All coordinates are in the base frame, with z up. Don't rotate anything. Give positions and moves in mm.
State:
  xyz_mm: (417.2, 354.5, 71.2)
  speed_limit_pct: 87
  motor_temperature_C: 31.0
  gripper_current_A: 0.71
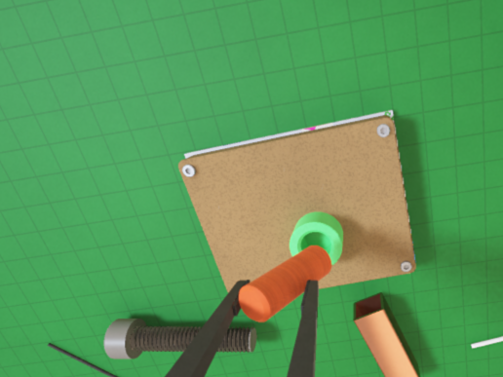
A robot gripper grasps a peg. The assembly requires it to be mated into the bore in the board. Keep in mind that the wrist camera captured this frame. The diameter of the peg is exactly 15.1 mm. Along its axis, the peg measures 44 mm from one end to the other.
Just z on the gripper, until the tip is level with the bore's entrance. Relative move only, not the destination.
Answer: (0.0, 0.0, -17.9)
